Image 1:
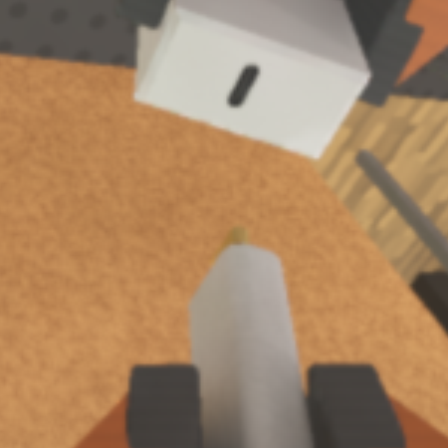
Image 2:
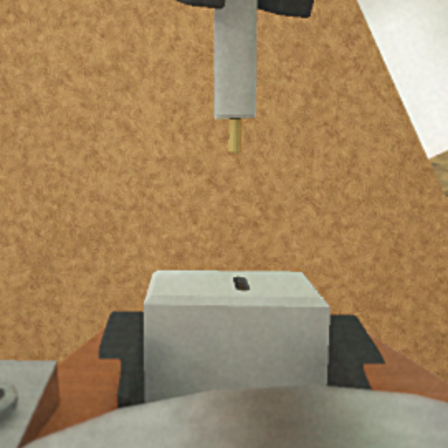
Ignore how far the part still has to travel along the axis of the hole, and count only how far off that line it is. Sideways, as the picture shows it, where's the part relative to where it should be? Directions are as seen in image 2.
Too far left
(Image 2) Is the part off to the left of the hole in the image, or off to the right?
It's off to the left.
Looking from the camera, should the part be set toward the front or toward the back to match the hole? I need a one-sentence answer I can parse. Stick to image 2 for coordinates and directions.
It should be set toward the front.
